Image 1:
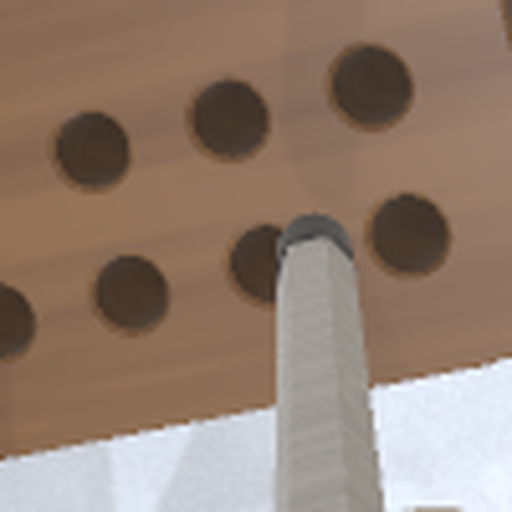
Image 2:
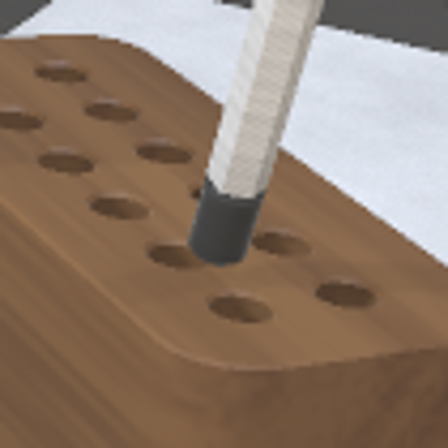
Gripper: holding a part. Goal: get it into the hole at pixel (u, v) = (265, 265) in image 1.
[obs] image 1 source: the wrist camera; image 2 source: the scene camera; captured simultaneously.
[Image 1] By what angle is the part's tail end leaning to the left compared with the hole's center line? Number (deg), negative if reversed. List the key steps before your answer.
Leading end at [314, 248]
50 mm back along its center line: [321, 384]
If it were straight, that would be at [137, 381]
The difference has a component of 176.8 px to the right
At about 12.34 px/mm, that's 176.8 / 12.34 = 14.3 mm
Its tail end leans asin(14.3 / 50) = 17° that way, so its leading end points to the left
Answer: -17
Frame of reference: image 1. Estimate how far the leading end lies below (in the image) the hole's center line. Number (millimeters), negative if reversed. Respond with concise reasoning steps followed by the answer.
Leading end at [314, 248], hole at [265, 265]
Gap along the axis ≈ 3.0 mm
Pushed straight in, it lands at [322, 242]
Its miss has a component of 25.7 px toward the top of the picture
Scale that way ≈ 9.88 px/mm
Offset = 25.7 / 9.88 = 2.6 mm
Answer: -2.6
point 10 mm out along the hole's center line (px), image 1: [235, 287]
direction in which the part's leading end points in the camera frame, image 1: [-0.06, -0.18, 0.98]
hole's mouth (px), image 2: [178, 253]
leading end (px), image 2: [216, 251]
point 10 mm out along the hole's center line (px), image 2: [190, 177]
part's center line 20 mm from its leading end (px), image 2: [254, 118]
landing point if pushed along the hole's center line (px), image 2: [212, 274]
